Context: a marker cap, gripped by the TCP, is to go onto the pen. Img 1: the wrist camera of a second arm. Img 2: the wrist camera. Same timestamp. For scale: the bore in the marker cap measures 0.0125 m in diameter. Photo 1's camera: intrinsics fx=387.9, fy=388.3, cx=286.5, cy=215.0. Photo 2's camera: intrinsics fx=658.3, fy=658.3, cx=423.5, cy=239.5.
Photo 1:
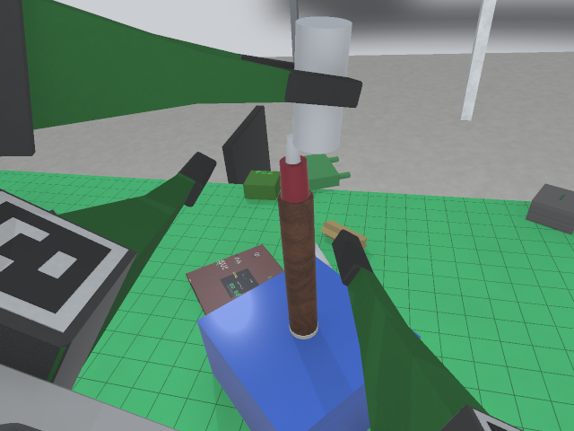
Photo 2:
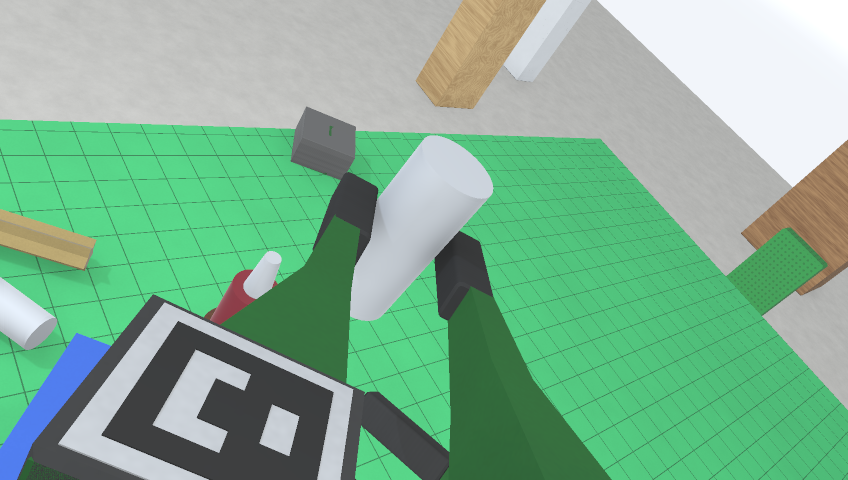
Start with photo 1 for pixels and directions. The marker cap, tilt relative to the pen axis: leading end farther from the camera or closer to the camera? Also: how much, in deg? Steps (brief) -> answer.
If it were straight, the marker cap would be seen about 66° from end-on
It's seen about 63° from end-on
Its upper end leans 66 - 63 = 3° closer to the camera, so its leading end points farther from the camera
Answer: 3 degrees farther
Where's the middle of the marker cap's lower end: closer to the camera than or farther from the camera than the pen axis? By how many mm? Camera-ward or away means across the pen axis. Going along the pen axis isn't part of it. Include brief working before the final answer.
Photo 1: leading end at (315, 143), pen at (291, 135)
Photo 2: leading end at (354, 290), pen at (273, 257)
Let g be the gap along the axis, d the offset away from photo 1's camera, and s the offset to the right in photo 1
s ≈ 8.5 mm
In photo 1 it looks -3.1 mm out along the axis: 0.92 g + 0.39 d - 0.01 s = -3.1
In photo 2 it looks 17.9 mm across the axis (right is positive): -0.84 d + 0.54 s = 17.9
Solving: g = 3.4 mm, d = -15.8 mm
Answer: 15.8 mm closer
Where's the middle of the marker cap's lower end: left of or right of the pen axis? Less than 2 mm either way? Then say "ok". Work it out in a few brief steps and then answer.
Leading end at (315, 143), pen at (291, 135)
Gap along the axis ≈ 3.5 mm
Pushed straight on, it lands at (315, 152)
Its miss has a component of 23.5 px right
Scale that way ≈ 2.78 px/mm
Offset = 23.5 / 2.78 = 8.5 mm
Answer: right
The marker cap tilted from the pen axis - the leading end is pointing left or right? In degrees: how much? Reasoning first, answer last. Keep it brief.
Leading end at (315, 143)
30 mm back along its center line: (322, 49)
If it were straight, that would be at (313, 48)
The difference has a component of 8.6 px right
At about 3.44 px/mm, that's 8.6 / 3.44 = 2.5 mm
Its upper end leans asin(2.5 / 30) = 5° that way, so its leading end points left
Answer: 5 degrees left
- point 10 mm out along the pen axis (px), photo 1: (289, 109)
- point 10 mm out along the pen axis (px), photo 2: (290, 225)
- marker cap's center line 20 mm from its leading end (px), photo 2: (406, 228)
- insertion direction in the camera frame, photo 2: [-0.48, 0.66, 0.58]
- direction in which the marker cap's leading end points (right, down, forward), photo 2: [-0.56, 0.64, 0.53]
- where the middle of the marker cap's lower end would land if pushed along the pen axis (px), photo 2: (347, 300)
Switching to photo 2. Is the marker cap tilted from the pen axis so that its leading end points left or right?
left
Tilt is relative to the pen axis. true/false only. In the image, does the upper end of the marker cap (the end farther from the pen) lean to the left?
false
